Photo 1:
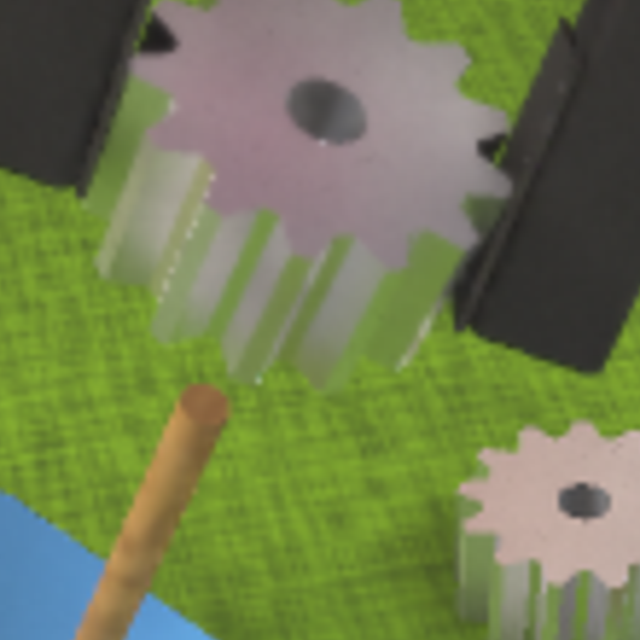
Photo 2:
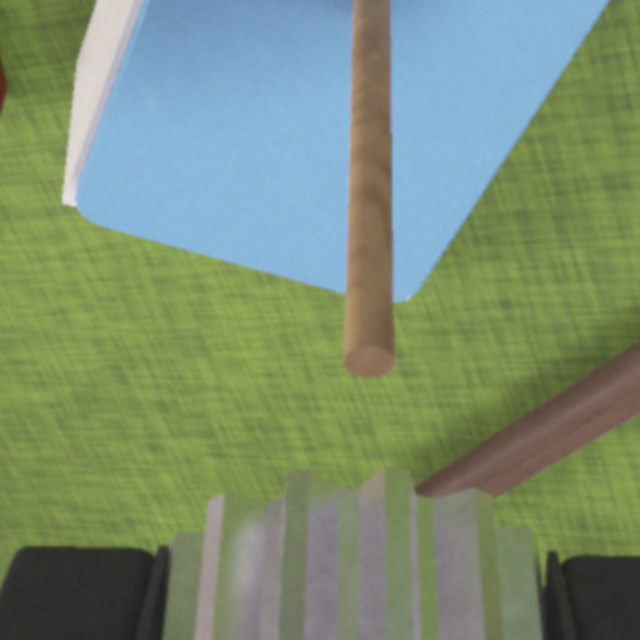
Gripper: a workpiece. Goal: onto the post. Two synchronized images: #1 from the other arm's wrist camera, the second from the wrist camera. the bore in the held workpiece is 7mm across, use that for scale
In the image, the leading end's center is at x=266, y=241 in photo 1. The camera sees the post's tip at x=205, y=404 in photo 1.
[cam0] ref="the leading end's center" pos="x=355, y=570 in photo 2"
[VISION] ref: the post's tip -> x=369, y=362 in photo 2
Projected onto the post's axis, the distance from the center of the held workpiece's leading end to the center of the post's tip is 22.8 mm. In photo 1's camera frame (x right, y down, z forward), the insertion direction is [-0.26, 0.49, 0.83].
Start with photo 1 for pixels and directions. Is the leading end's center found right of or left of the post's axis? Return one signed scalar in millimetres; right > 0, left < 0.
-1.0
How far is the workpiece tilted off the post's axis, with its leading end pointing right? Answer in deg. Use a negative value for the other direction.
-1
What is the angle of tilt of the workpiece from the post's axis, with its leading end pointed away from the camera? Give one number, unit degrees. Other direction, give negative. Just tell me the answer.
1
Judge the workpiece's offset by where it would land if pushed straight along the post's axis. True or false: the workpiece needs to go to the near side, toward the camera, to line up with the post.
False
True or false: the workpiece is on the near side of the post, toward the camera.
True
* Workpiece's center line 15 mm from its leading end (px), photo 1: x=323, y=117
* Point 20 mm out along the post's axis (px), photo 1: x=269, y=262
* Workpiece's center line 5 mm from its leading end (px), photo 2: x=355, y=624
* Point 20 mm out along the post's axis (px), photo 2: x=367, y=539
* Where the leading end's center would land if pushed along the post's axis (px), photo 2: x=358, y=365
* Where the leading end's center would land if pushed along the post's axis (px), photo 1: x=193, y=405
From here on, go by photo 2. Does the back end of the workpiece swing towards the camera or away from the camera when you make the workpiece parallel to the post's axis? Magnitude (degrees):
Towards, 1 degree
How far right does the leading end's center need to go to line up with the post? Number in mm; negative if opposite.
1.1
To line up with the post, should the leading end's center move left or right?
Right
